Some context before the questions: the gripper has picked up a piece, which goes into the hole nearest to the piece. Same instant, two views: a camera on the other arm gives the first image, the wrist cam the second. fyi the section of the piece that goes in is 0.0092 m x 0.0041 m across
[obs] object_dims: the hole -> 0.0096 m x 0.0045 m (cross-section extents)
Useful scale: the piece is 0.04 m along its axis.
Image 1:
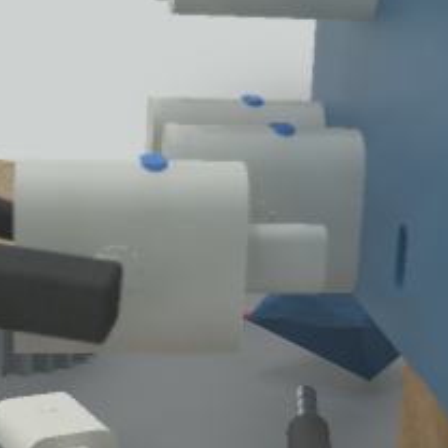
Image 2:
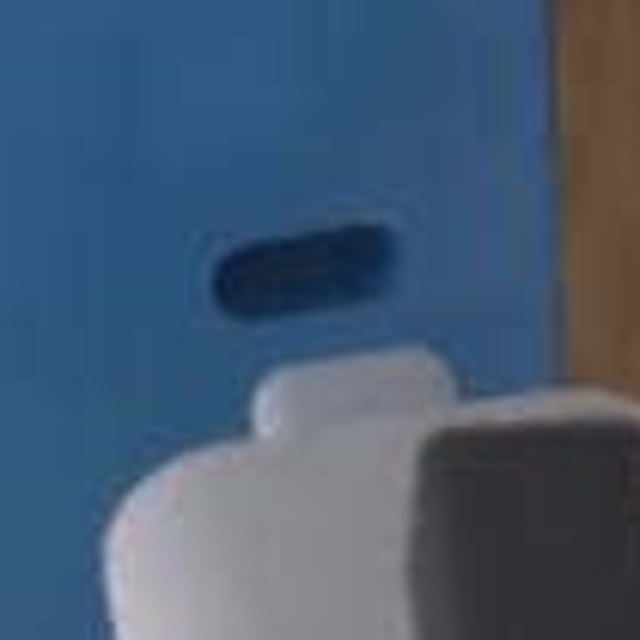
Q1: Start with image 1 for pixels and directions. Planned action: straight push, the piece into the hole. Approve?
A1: Yes. It's lined up and straight, so slide it straight in.

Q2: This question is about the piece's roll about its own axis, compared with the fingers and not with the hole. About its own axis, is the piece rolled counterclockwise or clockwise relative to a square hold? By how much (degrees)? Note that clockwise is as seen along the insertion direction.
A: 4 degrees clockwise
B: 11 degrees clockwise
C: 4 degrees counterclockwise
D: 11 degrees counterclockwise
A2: C

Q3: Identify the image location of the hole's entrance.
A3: (400,260)

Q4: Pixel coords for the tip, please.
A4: (322,259)

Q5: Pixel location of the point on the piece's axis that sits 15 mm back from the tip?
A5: (208,258)

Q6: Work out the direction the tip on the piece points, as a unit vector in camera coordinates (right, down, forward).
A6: [0.99, 0.01, 0.14]

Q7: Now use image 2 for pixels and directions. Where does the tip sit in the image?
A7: (349,393)

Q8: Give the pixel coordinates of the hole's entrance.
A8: (309,273)

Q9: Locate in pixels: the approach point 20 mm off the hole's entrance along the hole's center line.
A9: (386,511)

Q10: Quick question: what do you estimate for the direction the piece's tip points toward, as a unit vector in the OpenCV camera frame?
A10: [-0.09, -0.61, 0.79]

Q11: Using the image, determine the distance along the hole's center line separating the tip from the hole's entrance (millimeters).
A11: 10

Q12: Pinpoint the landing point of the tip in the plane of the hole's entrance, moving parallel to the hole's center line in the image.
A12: (311,274)

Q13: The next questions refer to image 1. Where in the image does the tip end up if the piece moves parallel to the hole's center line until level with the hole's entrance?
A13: (400,260)
